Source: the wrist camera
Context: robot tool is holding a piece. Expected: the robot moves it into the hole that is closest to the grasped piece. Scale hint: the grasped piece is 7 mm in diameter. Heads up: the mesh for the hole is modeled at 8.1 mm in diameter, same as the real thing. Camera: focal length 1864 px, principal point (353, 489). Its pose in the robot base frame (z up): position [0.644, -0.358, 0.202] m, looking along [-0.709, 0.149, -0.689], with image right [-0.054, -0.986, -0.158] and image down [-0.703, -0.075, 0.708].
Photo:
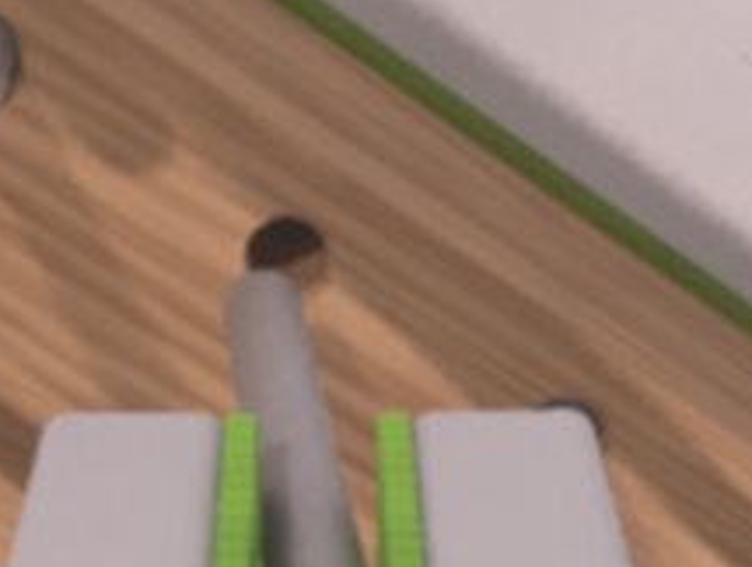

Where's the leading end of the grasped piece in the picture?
(261, 307)
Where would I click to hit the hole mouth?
(286, 260)
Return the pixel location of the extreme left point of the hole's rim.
(243, 258)
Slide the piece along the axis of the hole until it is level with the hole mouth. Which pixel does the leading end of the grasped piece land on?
(264, 256)
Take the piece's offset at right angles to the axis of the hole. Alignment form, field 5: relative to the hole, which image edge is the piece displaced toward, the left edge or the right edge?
Left edge
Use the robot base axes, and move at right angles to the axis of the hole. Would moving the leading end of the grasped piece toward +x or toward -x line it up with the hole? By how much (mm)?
-x, 1 mm
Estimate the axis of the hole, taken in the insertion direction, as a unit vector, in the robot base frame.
[-0.24, 0.19, -0.95]
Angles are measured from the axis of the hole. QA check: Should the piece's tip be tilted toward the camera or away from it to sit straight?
The tip should be tilted 3° toward the camera.
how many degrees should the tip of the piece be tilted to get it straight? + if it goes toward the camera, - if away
+3°
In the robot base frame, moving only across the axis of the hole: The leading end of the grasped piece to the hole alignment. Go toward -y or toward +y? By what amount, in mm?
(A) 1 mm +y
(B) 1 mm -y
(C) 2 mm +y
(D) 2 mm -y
D
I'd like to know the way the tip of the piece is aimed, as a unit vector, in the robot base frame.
[-0.27, 0.29, -0.92]
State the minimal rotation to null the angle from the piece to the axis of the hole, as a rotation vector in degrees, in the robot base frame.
[-6, -2, 1]
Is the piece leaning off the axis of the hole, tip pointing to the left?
Yes
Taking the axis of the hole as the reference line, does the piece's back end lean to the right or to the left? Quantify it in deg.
Right, 6 degrees
